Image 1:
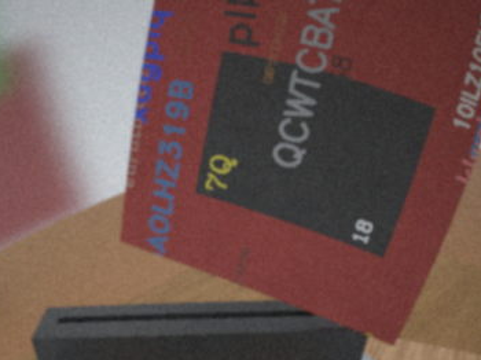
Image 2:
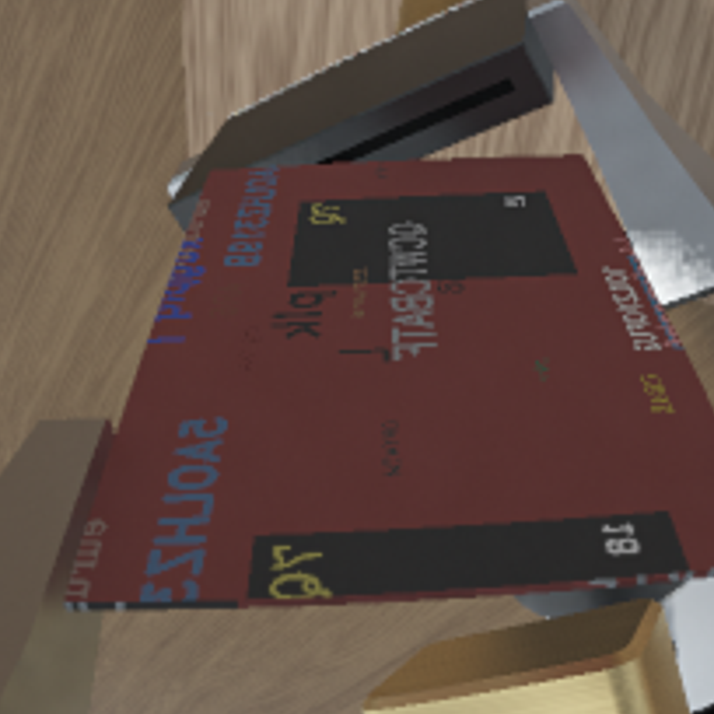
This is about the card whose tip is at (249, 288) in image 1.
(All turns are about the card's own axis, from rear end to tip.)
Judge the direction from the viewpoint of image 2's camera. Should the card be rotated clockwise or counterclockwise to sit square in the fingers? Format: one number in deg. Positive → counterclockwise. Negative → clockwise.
0
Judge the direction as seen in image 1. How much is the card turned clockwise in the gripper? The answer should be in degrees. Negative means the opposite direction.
0
